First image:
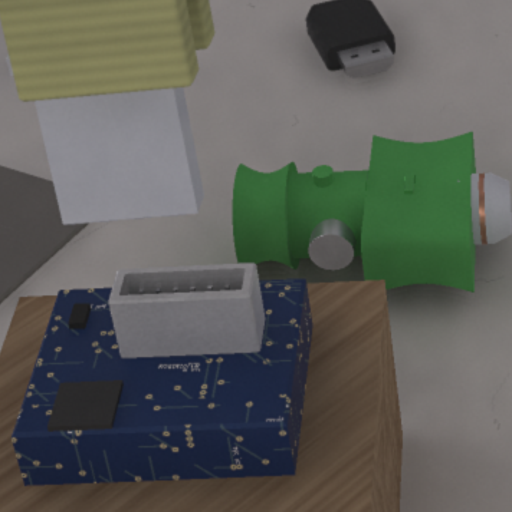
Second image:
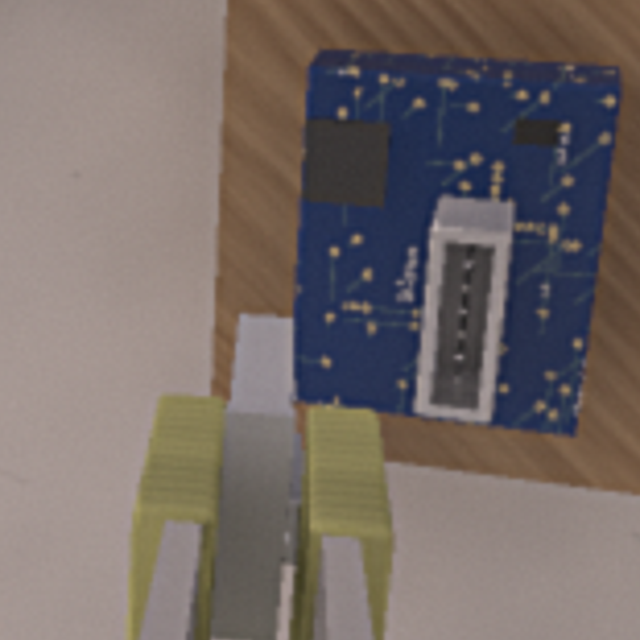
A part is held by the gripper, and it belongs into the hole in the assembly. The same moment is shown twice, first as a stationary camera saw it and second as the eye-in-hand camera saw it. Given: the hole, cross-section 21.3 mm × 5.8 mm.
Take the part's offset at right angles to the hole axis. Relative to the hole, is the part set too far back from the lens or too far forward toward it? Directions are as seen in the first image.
Too far forward toward the lens, 18.4 mm.
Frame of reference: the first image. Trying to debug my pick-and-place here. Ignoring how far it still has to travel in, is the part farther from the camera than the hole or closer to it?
Closer
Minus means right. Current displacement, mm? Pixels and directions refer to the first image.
5.3 mm
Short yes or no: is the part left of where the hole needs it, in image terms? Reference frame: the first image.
Yes
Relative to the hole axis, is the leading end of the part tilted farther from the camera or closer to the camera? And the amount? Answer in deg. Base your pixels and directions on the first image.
9° closer
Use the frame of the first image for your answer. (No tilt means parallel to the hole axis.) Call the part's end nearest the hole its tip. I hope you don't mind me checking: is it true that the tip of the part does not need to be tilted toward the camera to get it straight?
Yes
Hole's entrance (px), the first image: (182, 281)
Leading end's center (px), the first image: (134, 211)
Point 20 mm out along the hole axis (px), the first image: (164, 188)
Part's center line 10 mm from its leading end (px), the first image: (122, 153)
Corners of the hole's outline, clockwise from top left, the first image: (124, 273), (245, 267), (241, 289), (118, 295)
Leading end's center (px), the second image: (258, 408)
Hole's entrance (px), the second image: (461, 327)
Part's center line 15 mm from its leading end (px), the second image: (255, 465)
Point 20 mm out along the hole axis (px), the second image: (450, 392)
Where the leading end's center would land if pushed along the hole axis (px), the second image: (302, 310)
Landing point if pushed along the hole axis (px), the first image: (165, 358)
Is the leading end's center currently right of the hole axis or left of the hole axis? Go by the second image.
Left
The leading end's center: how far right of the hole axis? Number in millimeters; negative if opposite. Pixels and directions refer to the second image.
-18.8
